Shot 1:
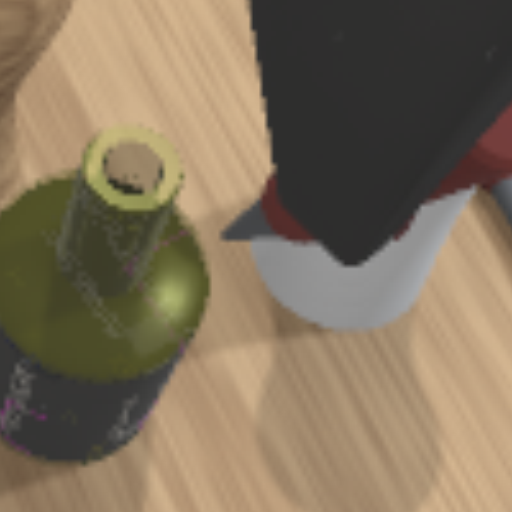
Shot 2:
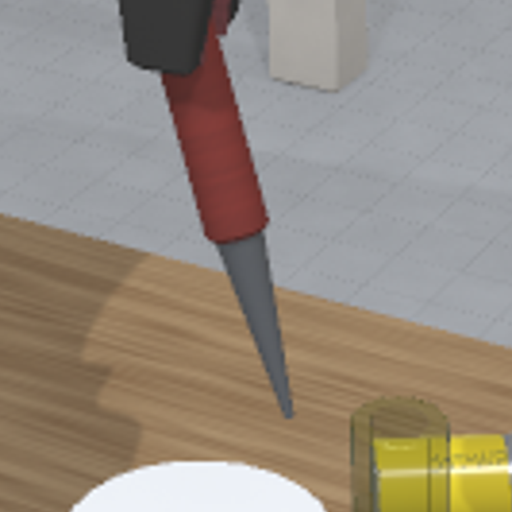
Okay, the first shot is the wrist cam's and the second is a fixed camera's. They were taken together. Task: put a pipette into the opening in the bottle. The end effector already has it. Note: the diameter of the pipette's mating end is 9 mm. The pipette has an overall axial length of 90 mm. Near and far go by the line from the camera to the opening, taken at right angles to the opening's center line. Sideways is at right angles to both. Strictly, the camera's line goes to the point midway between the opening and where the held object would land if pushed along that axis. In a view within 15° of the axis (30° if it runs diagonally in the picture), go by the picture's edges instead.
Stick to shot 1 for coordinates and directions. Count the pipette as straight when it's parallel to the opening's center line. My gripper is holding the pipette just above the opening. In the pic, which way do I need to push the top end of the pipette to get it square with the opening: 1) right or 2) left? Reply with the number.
2
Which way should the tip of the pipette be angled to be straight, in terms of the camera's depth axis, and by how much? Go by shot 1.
Toward the camera, 15°
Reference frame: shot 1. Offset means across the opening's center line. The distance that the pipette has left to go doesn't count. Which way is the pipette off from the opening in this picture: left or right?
right
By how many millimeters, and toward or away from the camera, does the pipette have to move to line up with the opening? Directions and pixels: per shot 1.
5.3 mm away from the camera.
